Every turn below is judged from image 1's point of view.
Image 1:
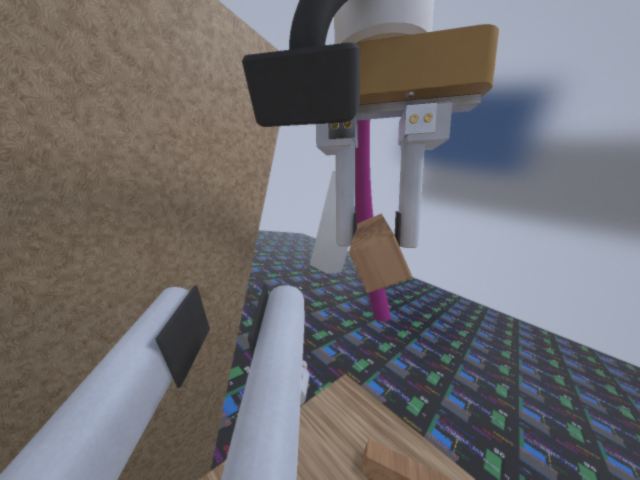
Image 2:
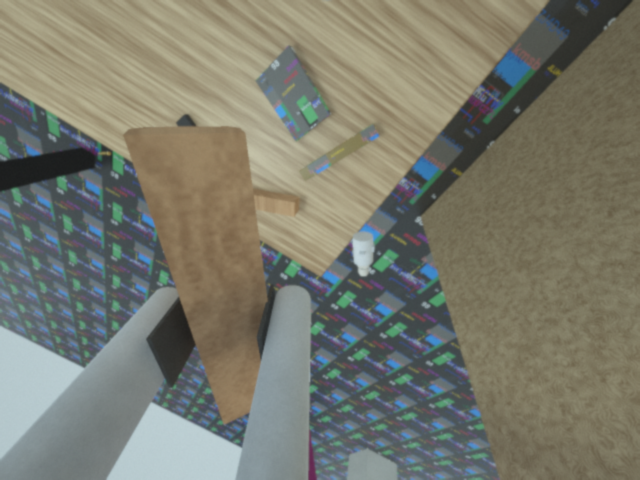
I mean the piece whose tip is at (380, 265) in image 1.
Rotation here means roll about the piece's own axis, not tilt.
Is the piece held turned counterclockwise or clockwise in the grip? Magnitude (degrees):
24° counterclockwise
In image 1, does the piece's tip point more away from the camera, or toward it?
Toward
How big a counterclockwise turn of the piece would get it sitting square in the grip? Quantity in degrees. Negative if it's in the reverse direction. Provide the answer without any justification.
-24
